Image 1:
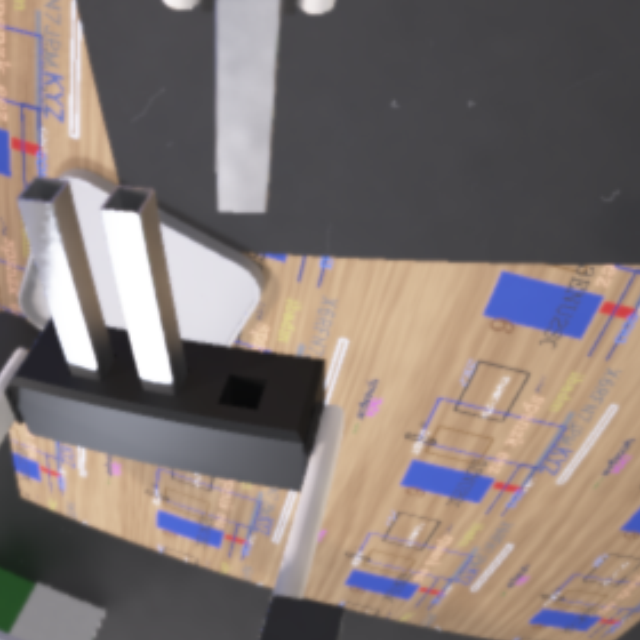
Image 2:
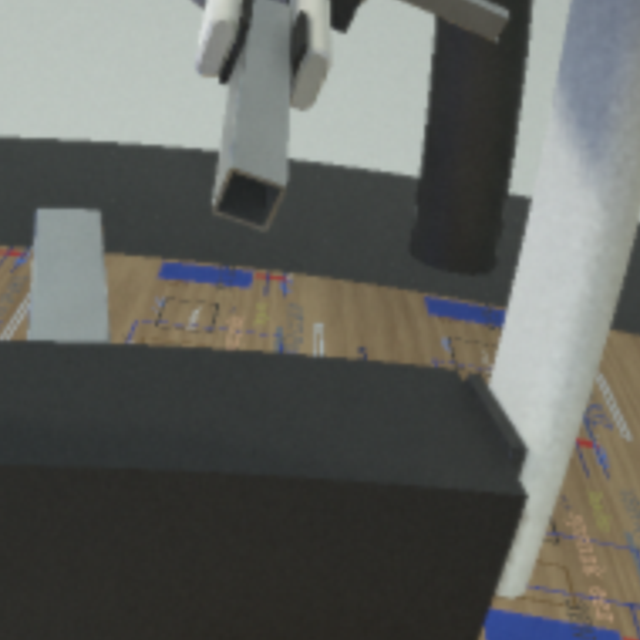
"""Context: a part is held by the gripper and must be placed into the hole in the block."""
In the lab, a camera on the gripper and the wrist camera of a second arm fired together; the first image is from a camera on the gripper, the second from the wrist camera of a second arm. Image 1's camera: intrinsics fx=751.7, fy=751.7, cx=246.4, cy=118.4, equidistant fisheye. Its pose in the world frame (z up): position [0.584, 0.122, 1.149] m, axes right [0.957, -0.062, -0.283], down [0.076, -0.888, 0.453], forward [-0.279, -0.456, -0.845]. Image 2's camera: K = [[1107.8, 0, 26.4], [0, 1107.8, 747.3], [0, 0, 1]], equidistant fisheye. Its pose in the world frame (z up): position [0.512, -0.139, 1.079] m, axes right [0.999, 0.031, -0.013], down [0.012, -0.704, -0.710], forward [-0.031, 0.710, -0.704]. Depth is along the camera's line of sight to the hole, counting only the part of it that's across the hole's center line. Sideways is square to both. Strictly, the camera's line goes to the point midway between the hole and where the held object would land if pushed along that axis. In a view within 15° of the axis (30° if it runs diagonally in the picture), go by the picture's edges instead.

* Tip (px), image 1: (242, 192)
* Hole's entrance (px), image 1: (242, 391)
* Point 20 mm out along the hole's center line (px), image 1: (236, 341)
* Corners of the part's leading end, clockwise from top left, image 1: (219, 173), (267, 174), (267, 213), (216, 211)
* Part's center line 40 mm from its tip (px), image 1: (247, 38)
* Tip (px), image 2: (248, 199)
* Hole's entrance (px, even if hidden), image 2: (267, 442)
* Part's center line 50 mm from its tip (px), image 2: (259, 74)
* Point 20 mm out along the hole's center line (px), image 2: (244, 361)
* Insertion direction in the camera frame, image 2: [-0.03, 0.73, -0.68]
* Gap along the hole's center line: 70.4 mm
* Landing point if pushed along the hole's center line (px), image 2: (335, 406)
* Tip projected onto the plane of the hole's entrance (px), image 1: (263, 410)
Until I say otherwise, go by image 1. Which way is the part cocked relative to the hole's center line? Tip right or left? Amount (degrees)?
Left, 4°
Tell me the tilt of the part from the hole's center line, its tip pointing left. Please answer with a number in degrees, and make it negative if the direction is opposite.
+4
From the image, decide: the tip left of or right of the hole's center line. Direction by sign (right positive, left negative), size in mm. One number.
+4.8
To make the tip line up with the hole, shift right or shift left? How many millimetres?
Left, 4.8 mm
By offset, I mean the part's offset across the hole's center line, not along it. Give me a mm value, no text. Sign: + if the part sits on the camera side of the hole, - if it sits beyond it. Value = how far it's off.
7.3
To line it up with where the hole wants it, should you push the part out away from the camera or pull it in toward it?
Push out
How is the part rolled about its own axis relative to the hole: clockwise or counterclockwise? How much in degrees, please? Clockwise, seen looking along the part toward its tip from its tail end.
Counterclockwise, 13°
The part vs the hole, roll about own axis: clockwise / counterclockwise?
Counterclockwise
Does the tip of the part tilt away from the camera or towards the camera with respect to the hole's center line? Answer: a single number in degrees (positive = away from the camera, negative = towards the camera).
+16
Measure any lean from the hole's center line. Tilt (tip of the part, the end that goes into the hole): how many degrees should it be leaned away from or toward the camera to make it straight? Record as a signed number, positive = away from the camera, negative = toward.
-16°
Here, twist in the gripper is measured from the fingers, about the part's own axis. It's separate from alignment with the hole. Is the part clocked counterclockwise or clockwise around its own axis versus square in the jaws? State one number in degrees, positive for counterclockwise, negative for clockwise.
0
